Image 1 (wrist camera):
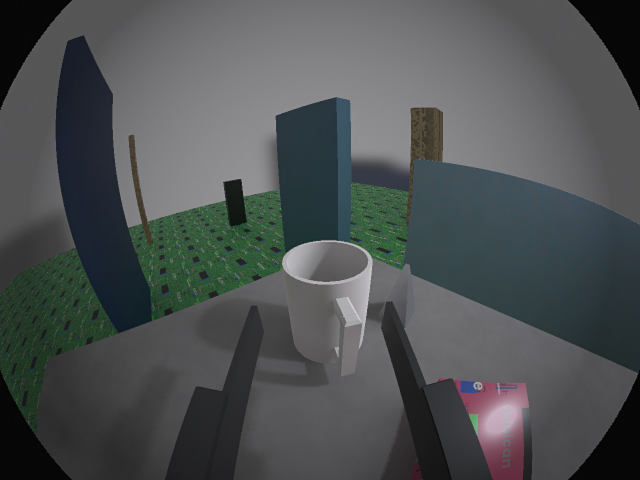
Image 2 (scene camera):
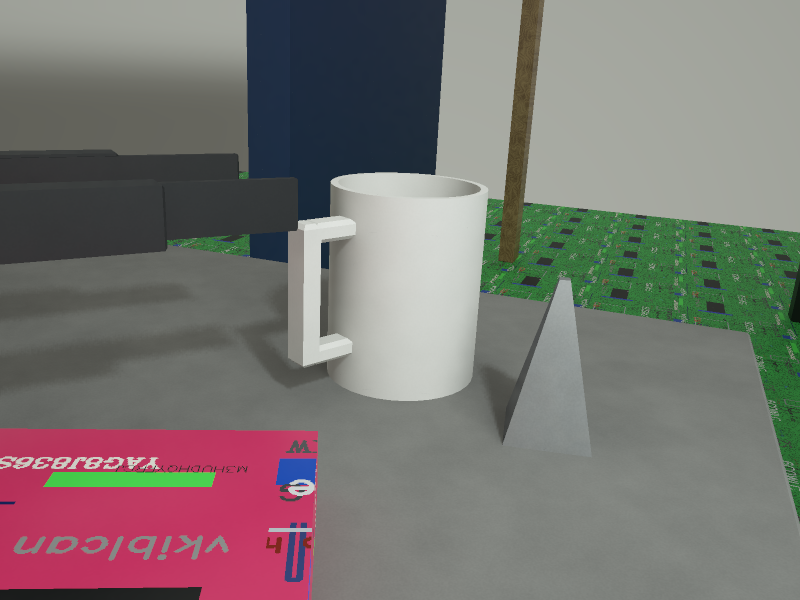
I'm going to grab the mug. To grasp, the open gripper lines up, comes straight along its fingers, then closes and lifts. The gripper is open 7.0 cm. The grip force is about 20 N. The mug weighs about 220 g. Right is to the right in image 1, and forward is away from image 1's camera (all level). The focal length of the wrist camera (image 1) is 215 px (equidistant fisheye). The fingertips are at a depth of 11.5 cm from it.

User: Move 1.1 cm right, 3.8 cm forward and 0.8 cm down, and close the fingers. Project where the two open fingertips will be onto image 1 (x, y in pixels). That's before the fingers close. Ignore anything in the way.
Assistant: (288, 289) and (383, 285)

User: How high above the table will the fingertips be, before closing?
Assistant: 8.8 cm

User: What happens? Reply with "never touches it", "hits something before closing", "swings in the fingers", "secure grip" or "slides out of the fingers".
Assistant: secure grip
